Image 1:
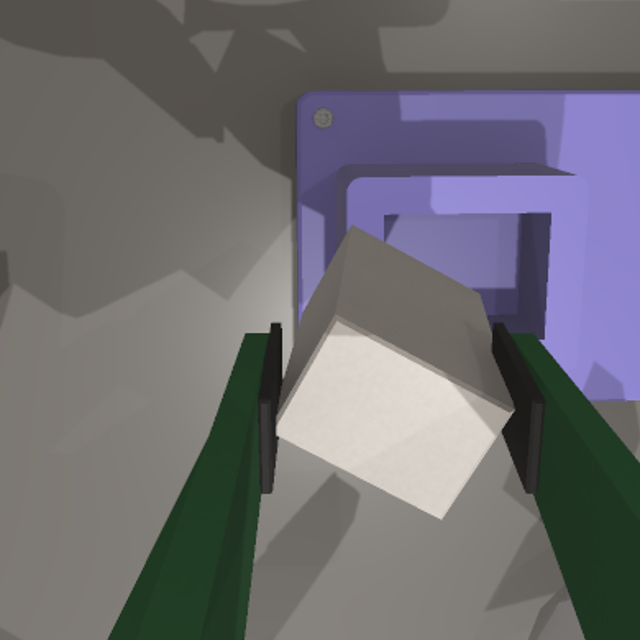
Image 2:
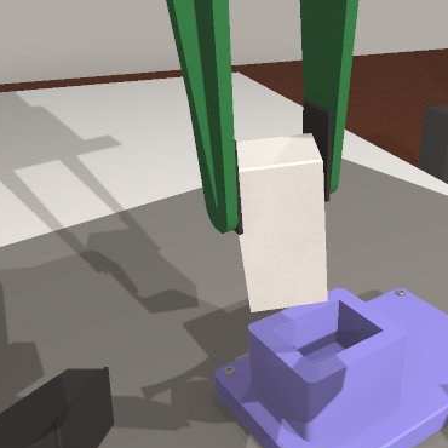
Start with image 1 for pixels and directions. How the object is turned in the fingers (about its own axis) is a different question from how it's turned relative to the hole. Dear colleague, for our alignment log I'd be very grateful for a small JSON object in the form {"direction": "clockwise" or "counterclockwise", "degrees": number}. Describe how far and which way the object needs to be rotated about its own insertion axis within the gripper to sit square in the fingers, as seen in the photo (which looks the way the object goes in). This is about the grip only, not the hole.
{"direction": "counterclockwise", "degrees": 28}
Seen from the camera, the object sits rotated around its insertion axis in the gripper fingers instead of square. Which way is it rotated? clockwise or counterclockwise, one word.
clockwise
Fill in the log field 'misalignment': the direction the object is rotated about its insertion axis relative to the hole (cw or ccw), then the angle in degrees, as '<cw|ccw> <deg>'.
cw 28
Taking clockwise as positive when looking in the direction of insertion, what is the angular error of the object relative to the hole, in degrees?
28°
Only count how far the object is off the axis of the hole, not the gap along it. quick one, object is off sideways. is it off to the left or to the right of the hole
to the left
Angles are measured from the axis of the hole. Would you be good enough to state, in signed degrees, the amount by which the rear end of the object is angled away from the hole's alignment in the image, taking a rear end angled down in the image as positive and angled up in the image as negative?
+4°
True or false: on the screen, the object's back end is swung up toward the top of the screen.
False
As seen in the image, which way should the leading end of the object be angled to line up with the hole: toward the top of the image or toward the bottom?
bottom
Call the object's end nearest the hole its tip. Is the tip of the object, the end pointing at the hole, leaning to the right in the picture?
Yes
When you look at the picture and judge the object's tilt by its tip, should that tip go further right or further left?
The tip should go further left.
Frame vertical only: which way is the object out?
Toward the top
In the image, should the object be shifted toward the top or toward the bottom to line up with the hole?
Toward the bottom
